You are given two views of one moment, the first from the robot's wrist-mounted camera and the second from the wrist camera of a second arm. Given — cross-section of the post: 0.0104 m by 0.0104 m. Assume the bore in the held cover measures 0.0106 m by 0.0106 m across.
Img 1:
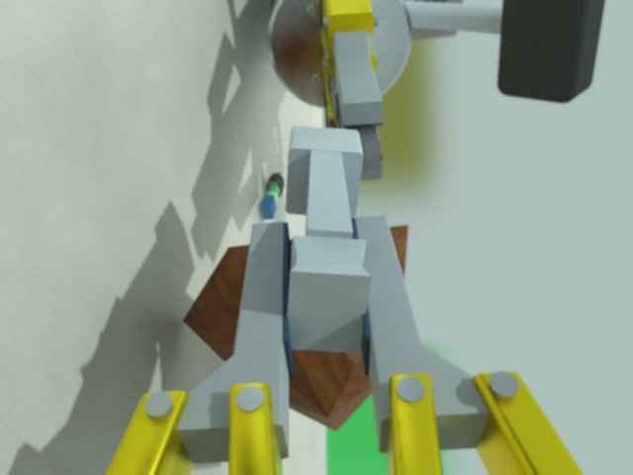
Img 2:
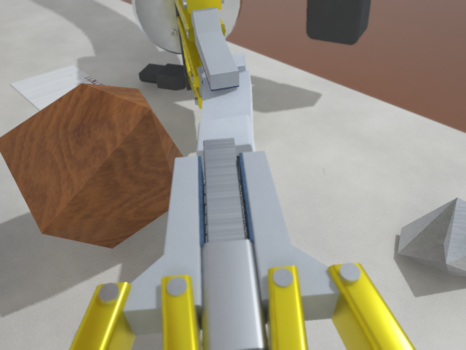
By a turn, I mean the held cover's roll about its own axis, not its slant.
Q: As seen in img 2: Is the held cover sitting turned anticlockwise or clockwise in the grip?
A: Anticlockwise
